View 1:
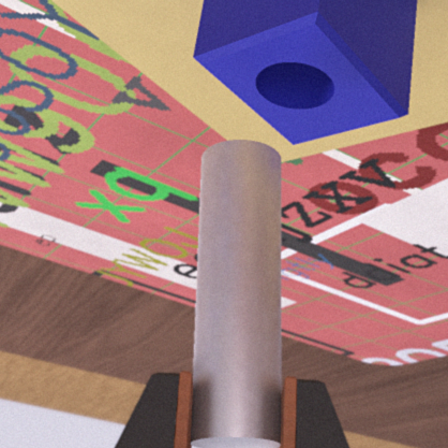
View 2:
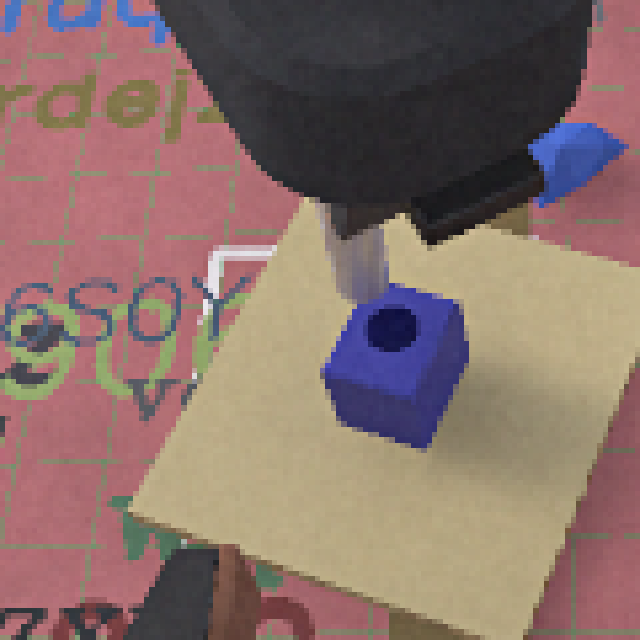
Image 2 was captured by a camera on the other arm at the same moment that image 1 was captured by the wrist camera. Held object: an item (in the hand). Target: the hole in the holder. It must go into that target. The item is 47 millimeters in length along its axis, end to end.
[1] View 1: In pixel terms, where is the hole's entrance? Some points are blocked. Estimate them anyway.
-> (294, 86)
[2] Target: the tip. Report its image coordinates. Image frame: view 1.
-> (241, 160)
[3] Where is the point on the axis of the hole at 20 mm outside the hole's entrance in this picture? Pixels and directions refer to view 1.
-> (280, 192)
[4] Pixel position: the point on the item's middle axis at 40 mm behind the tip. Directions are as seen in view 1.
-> (236, 397)
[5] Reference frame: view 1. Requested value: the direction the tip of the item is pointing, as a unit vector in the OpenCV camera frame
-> [0.02, -0.94, 0.34]
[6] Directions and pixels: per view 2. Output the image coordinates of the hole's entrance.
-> (392, 328)
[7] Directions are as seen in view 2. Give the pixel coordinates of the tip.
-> (362, 278)
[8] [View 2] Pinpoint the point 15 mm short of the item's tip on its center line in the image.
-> (355, 246)
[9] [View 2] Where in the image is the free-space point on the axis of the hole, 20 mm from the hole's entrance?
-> (379, 281)
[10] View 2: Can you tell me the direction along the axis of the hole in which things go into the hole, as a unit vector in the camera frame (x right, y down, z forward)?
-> [0.08, 0.48, 0.87]
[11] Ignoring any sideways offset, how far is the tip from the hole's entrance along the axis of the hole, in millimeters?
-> 14.2 mm
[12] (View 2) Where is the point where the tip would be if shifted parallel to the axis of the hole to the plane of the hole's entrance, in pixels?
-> (372, 311)
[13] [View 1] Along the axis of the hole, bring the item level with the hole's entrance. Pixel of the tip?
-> (252, 87)
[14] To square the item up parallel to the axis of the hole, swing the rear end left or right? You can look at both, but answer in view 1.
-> Left
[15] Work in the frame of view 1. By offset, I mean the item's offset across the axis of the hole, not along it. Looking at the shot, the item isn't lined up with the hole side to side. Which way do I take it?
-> Right
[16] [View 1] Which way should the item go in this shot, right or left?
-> It should go right.
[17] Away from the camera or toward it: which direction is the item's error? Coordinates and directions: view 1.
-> Away from the camera.
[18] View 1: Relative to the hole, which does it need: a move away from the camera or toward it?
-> toward
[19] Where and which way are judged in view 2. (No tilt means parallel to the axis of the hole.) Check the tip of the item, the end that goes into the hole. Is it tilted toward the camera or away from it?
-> Away from it
